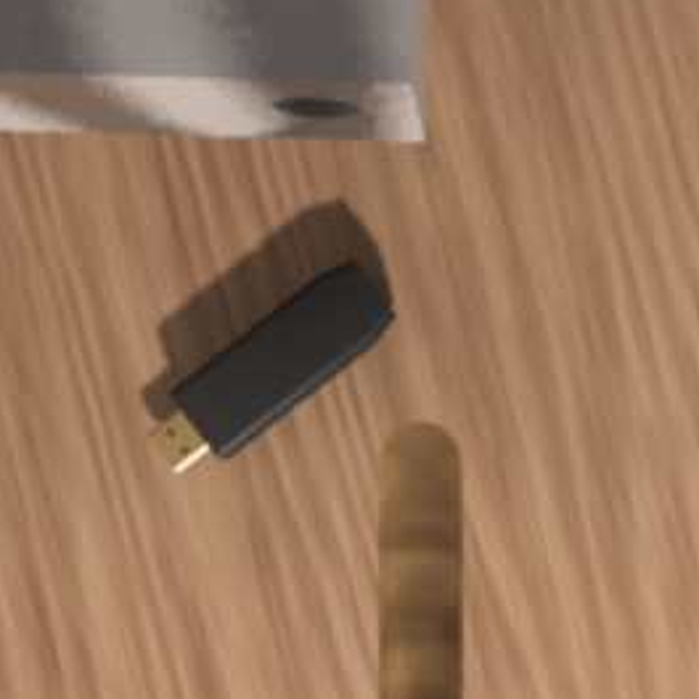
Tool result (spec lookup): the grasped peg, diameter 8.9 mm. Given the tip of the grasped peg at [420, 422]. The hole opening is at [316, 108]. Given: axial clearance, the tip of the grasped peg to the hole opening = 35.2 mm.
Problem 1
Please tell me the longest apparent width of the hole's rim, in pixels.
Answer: 88 px
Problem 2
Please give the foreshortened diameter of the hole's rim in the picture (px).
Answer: 19 px
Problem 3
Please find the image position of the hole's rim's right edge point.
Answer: [360, 110]
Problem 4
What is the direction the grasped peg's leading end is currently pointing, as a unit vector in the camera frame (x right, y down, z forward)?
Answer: [0.00, -1.00, 0.02]
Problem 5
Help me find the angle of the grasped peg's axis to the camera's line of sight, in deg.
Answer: 86°
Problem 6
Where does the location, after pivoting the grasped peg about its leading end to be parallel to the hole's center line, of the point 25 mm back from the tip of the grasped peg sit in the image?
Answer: [411, 659]
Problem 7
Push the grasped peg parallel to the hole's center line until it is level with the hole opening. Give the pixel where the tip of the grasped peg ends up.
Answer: [433, 83]
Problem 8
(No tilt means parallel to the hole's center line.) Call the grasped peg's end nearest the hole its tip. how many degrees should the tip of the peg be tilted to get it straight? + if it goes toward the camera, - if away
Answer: +4°
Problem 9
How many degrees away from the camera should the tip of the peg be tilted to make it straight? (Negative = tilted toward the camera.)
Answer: -4°
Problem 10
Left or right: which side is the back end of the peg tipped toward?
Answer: Right
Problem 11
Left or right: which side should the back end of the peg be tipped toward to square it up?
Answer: Left
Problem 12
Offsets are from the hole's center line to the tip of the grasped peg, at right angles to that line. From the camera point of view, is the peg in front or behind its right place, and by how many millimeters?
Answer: In front, 14.9 mm
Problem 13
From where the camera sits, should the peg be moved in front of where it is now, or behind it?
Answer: behind
